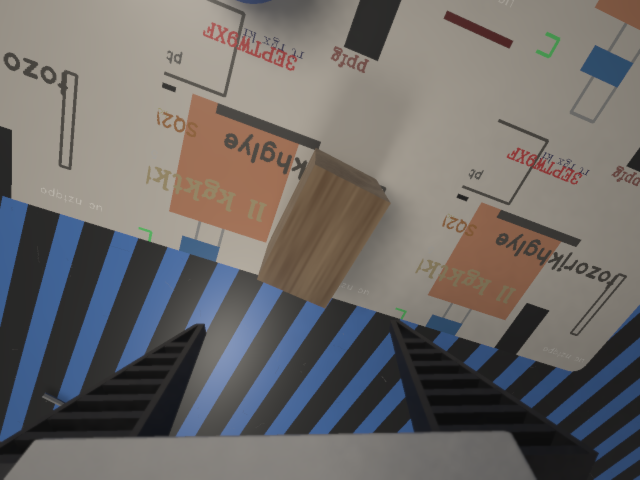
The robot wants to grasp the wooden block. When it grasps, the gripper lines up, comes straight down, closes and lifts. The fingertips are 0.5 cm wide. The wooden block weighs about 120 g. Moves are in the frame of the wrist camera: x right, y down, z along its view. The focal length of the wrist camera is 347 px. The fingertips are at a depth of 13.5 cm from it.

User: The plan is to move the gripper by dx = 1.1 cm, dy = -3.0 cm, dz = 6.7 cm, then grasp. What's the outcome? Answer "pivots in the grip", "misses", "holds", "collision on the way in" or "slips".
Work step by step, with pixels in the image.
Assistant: Open fingertips: (261, 248) and (384, 246)
Their height above the table: 5.7 cm
Way in: clear.
Between the pads: nothing. They close 0.3 cm short of it.
Answer: misses

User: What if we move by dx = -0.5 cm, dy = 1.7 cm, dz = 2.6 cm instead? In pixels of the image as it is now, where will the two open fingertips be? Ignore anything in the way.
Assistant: (212, 351) and (367, 348)

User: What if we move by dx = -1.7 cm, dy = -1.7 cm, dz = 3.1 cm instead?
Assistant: (192, 275) and (341, 273)

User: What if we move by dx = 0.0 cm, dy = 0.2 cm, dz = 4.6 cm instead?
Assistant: (234, 309) and (372, 306)

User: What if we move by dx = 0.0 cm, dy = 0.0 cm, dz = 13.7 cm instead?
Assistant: (263, 284) and (354, 282)

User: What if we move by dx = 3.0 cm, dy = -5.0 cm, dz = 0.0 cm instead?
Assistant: (283, 201) and (467, 197)

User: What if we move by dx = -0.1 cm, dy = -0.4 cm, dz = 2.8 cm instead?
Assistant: (223, 305) and (376, 302)

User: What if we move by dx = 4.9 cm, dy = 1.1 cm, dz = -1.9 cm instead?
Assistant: (332, 374) and (547, 371)

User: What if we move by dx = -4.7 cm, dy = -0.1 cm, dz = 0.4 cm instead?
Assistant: (93, 323) and (271, 320)
